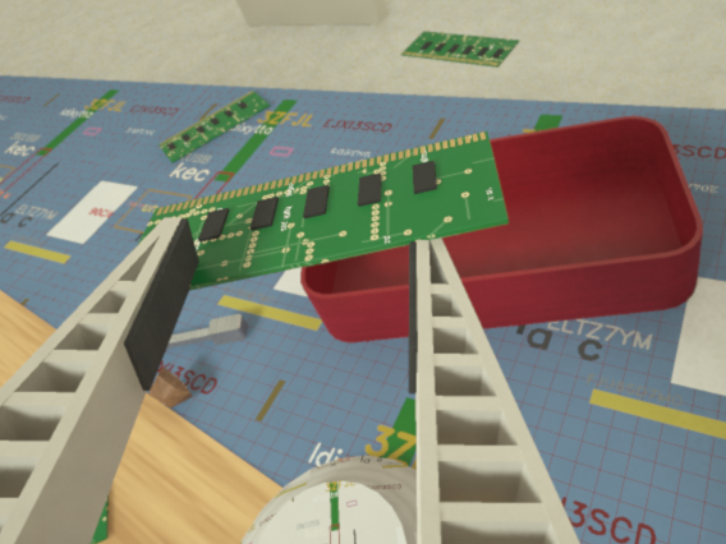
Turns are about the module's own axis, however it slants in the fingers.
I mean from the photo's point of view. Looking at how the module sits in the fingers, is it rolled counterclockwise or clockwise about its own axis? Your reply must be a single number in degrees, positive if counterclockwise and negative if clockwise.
15
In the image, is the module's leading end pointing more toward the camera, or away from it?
away
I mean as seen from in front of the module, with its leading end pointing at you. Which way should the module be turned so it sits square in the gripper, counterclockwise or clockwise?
counterclockwise
